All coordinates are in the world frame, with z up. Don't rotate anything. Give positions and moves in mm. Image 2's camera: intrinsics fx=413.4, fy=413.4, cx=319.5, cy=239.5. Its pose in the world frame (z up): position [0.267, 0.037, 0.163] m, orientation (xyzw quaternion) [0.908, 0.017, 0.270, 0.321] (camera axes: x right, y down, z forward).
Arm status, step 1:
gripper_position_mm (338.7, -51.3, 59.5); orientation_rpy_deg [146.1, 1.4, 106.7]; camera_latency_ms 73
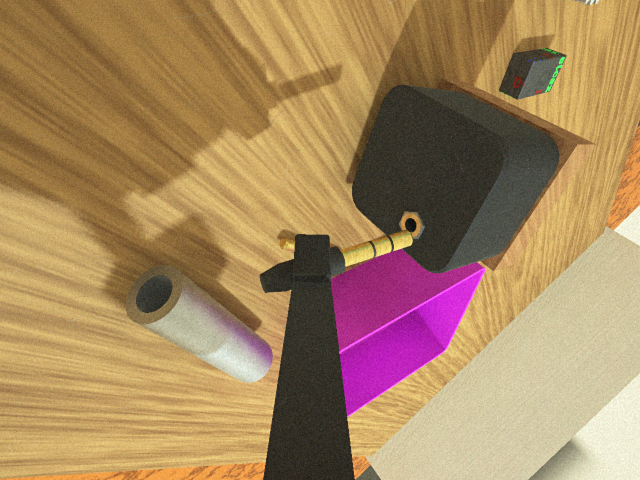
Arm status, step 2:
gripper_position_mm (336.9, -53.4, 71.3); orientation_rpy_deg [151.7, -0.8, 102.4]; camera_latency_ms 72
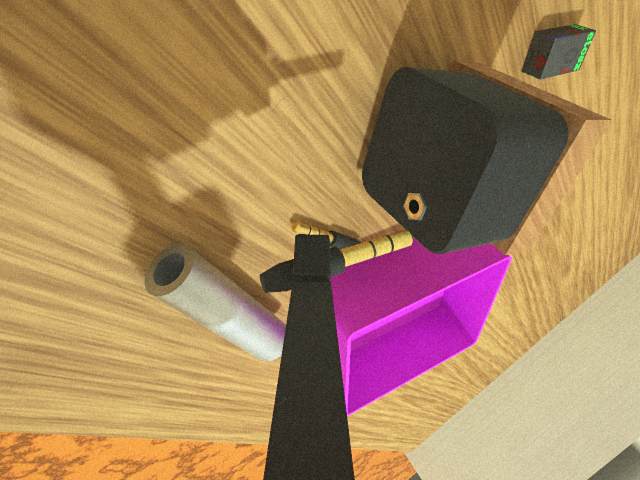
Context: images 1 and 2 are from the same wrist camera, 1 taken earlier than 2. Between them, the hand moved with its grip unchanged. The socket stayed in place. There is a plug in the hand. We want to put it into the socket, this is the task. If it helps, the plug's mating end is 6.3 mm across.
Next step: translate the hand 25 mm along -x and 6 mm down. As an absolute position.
(311.9, -53.4, 65.3)
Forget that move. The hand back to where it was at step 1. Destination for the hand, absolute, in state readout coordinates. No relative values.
(338.7, -51.3, 59.5)
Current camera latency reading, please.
72 ms
